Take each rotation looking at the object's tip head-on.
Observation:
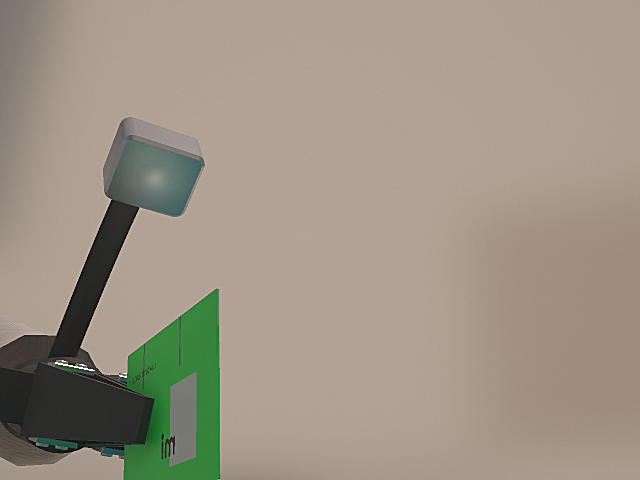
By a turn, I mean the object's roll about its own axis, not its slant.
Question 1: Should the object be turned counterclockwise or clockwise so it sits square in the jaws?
Clockwise
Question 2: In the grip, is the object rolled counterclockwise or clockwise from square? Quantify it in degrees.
Counterclockwise, 7°
